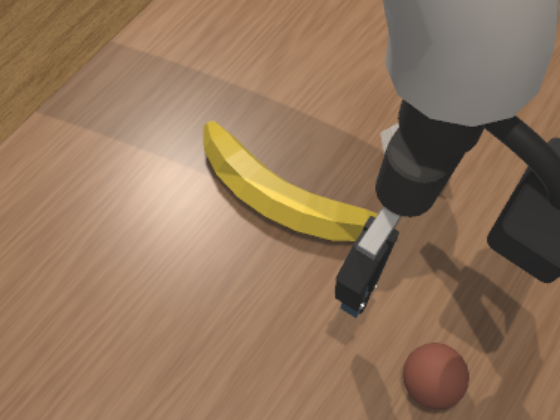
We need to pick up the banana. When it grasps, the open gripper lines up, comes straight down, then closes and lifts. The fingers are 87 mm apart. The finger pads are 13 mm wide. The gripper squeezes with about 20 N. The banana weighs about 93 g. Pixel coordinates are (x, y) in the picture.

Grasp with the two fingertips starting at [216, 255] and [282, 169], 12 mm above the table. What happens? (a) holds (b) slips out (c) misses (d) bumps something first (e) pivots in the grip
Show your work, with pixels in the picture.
Way in: clear.
The fingers overlap it by 18 mm from their tips.
Width at the pads: 35 mm
Once gripped, the pads press on it about 5° from head-on.
Weight: about 93 g
Center of mass: [282, 192], 14 mm horizontally from the middle of where it's gripped
The pads can hold that.
Answer: a
